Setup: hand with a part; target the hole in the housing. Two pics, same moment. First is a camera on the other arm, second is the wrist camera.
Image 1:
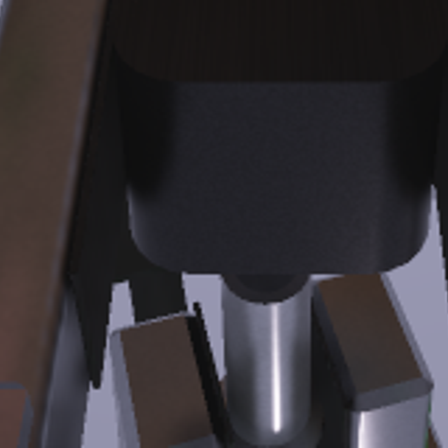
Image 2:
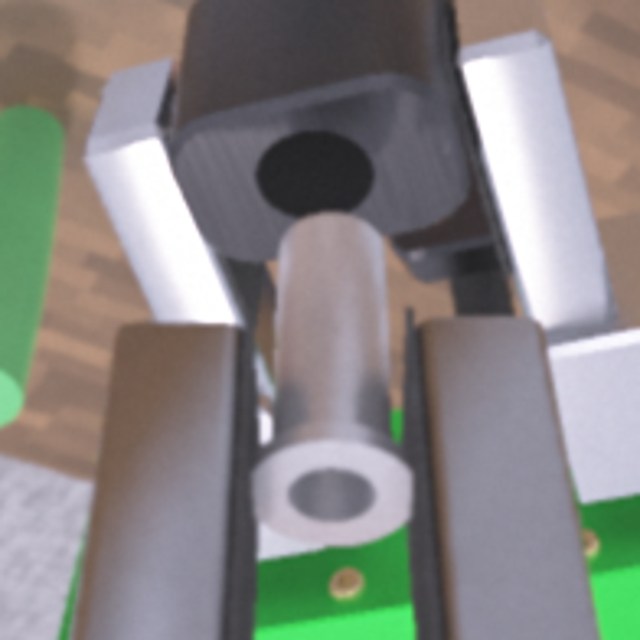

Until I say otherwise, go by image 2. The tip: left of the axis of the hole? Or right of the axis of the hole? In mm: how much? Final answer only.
1.9 mm right
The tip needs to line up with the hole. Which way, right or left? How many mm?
1.9 mm left
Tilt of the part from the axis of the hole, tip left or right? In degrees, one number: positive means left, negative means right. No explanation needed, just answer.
0
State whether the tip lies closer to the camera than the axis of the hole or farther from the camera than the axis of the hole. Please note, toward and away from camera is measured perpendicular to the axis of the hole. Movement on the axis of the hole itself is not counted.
Closer
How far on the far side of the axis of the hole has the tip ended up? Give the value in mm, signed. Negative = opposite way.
-0.7
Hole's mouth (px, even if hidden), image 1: (282, 188)
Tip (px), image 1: (265, 263)
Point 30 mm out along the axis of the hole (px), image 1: (281, 351)
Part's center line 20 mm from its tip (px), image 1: (267, 365)
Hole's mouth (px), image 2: (315, 176)
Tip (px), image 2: (332, 252)
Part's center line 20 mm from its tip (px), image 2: (332, 399)
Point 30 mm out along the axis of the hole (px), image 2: (314, 378)
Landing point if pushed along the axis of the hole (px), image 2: (331, 171)
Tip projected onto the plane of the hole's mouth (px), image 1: (265, 187)
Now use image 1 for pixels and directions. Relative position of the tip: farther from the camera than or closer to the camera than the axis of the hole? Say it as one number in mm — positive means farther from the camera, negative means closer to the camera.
0.2
